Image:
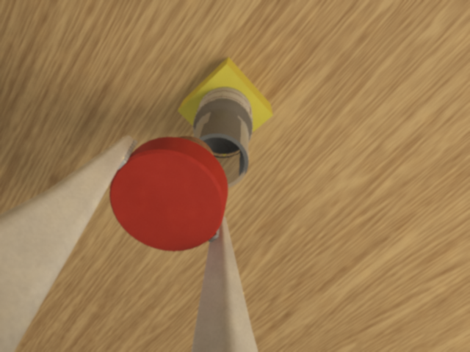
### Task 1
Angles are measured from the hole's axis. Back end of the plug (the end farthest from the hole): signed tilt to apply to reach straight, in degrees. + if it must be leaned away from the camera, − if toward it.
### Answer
2°
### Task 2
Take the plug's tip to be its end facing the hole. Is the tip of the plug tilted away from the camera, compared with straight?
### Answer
Yes
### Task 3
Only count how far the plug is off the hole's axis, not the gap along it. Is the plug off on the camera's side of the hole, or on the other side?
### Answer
the camera's side
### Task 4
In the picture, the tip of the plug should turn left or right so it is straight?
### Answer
left
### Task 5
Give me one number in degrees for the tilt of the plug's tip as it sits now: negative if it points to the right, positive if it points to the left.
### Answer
-4°
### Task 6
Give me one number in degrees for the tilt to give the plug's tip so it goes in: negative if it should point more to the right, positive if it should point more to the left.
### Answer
+4°
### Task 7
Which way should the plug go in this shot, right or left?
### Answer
It should go right.
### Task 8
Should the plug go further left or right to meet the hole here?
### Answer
right
